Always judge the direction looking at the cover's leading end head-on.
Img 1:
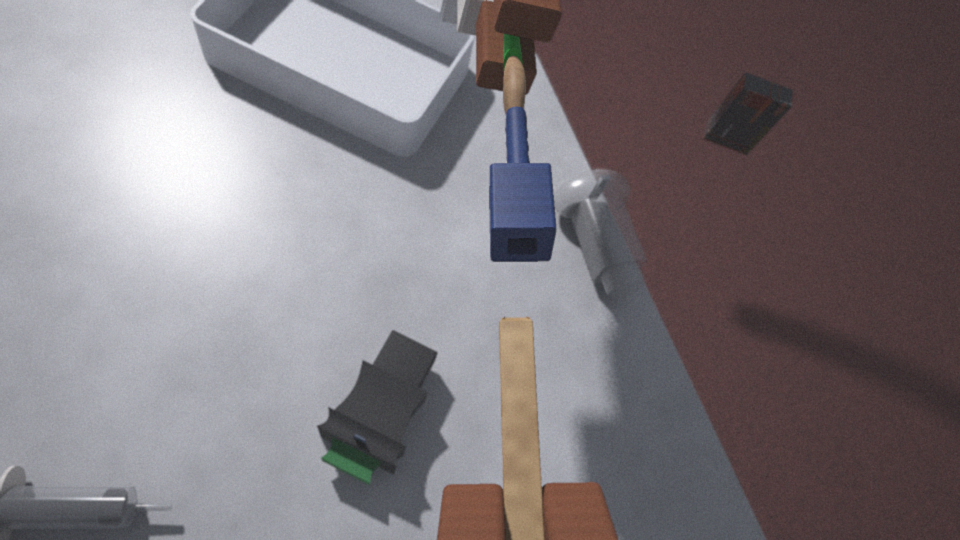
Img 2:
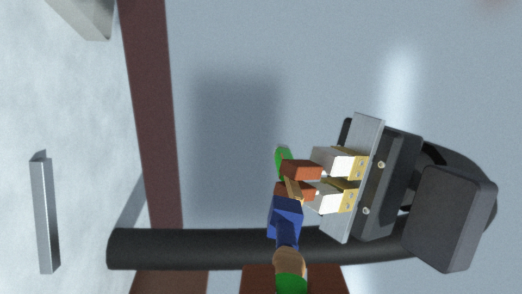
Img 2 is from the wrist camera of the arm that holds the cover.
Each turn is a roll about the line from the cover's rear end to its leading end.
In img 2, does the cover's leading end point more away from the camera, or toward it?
Away
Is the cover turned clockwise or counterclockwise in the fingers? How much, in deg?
14 deg counterclockwise
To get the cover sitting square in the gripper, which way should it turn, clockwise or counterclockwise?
Clockwise
